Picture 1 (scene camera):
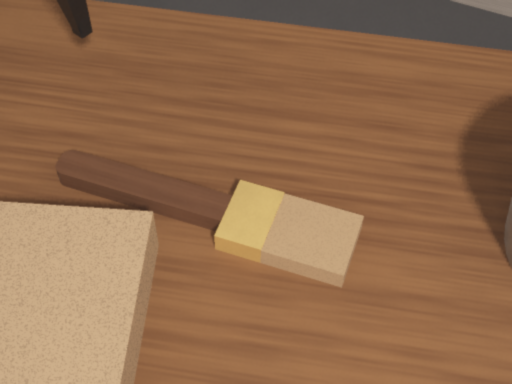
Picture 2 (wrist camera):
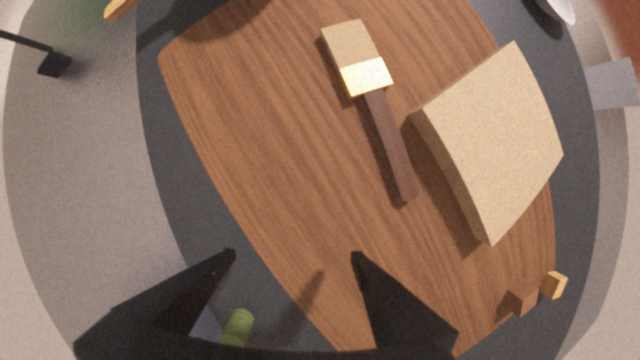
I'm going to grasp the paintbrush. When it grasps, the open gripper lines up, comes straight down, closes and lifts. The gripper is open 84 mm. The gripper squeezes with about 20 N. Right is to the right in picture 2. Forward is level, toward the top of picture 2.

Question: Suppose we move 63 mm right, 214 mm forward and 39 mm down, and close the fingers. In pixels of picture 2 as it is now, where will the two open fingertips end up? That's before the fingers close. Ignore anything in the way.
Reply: (319, 8) and (404, 16)

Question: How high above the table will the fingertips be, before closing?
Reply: 10 mm

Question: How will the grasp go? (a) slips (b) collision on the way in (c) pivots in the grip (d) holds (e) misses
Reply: e

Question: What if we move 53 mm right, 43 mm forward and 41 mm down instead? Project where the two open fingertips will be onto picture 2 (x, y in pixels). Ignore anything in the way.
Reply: (308, 189) and (403, 189)
